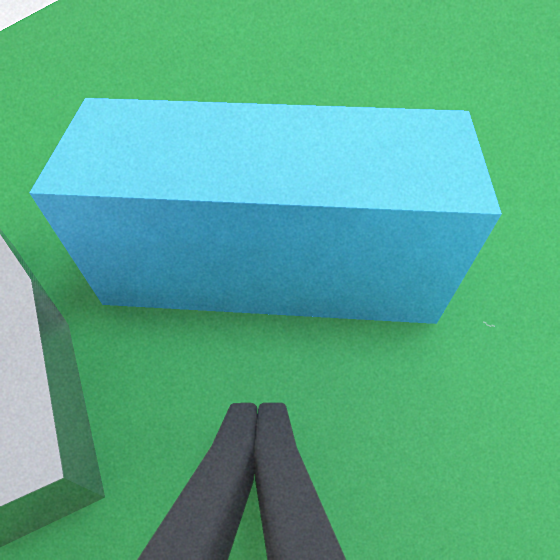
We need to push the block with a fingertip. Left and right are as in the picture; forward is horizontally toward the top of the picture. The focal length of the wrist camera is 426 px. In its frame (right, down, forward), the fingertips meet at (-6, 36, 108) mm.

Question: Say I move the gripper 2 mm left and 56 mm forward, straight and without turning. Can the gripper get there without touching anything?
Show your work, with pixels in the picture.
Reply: Path of the gripper's tip: (258, 422) to (256, 250)
Height above the table: 9 mm to 9 mm
After 34 mm, a finger hits the block at (275, 291).
Answer: No
